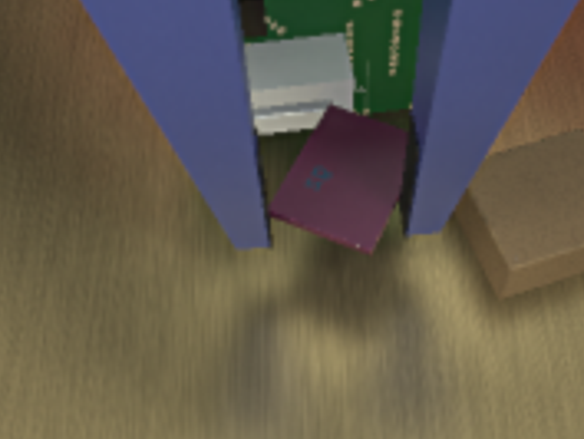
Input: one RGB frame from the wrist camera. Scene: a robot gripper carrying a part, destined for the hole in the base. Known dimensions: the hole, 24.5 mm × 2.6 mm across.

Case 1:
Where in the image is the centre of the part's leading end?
(378, 123)
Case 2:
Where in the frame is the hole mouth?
(276, 111)
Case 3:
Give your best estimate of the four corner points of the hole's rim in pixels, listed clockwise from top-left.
(221, 113), (330, 100), (330, 108), (223, 122)
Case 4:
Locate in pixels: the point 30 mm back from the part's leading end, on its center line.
(322, 225)
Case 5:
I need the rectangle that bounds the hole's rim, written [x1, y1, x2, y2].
[221, 100, 330, 122]
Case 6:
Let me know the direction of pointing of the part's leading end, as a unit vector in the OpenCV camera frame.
[0.41, -0.84, 0.34]
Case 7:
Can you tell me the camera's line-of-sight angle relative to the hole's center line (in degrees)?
46°
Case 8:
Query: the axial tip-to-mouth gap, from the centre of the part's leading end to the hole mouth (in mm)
7 mm
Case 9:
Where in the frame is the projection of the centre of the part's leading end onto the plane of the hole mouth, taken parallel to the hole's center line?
(373, 100)
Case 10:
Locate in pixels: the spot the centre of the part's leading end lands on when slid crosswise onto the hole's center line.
(280, 134)
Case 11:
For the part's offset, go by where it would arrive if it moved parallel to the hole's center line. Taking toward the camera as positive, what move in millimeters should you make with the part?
3 mm
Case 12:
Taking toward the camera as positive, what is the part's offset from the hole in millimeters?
-3 mm
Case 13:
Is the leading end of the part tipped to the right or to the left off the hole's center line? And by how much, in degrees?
right, 33°
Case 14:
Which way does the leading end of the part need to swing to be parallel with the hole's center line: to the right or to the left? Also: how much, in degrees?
left, 33°
